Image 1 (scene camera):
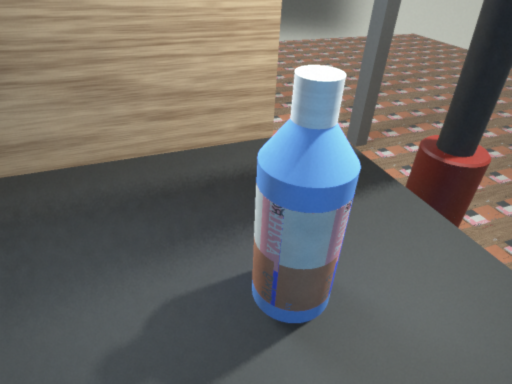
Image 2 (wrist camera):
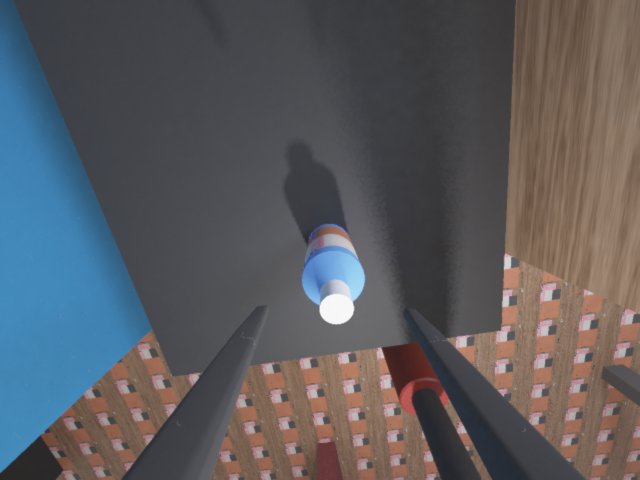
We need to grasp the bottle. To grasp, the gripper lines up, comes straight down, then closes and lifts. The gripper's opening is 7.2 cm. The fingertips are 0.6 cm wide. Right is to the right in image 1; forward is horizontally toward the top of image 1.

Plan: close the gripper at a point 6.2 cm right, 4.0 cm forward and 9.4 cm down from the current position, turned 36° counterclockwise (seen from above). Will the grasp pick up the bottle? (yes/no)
no
